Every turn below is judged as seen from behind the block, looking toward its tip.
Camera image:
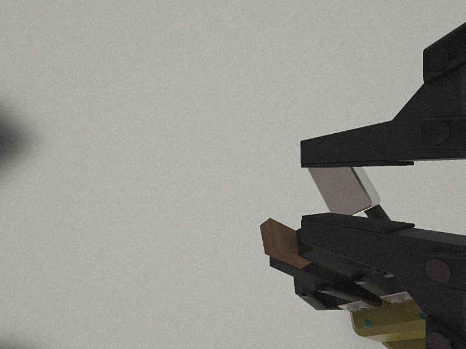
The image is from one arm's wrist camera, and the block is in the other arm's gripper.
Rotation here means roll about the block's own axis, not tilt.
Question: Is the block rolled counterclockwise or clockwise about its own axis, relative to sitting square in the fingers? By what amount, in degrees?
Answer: Clockwise, 11°
